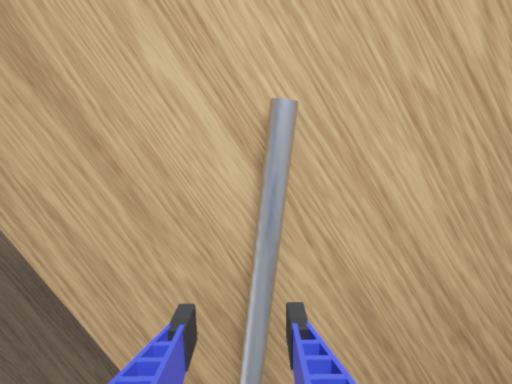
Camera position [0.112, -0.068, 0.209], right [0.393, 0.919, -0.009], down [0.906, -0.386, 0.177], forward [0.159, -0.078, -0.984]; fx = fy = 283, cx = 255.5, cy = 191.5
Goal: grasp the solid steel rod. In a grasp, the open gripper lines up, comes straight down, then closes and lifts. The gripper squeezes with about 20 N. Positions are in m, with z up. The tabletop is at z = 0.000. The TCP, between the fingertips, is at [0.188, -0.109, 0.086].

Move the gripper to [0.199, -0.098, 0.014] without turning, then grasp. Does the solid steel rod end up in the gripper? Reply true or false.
false

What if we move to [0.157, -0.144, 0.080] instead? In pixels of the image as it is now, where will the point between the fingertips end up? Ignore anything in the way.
[151, 287]

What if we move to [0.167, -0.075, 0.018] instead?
[280, 218]
